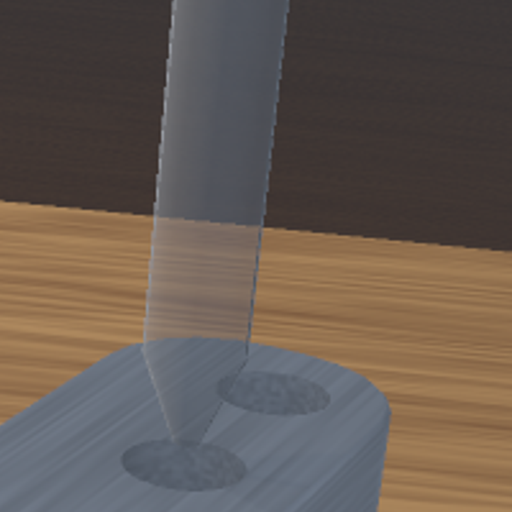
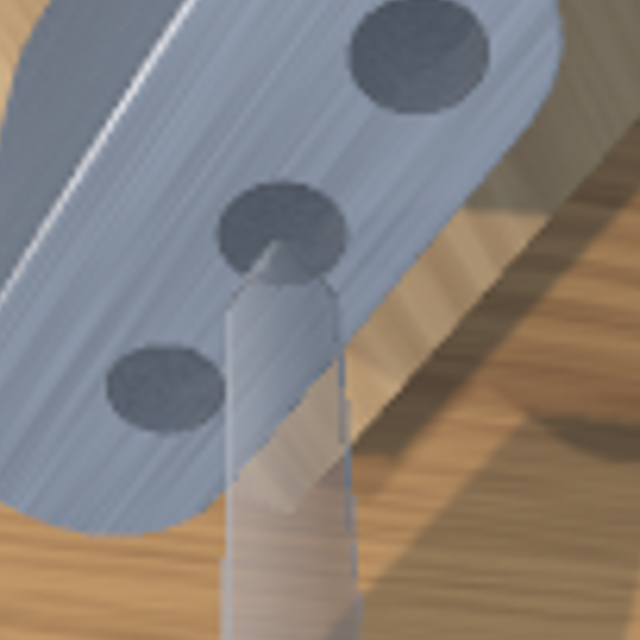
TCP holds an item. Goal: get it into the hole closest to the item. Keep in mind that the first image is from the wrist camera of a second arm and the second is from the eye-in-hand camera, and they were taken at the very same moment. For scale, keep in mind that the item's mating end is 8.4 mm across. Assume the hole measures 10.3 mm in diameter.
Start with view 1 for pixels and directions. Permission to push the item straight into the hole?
Yes. It's lined up and straight, so guide it straight in.
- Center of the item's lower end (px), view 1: (186,442)
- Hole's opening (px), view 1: (184,464)
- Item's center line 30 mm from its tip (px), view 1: (223,70)
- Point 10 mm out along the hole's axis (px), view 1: (194,348)
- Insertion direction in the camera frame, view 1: [-0.09, 0.88, 0.47]
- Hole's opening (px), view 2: (282,235)
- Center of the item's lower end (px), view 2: (282,250)
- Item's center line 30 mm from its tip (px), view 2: (290,543)
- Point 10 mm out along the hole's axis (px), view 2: (283,318)
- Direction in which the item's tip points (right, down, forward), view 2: [-0.04, -0.70, 0.71]
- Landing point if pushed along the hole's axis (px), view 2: (282,234)
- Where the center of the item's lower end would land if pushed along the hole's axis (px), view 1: (184,464)
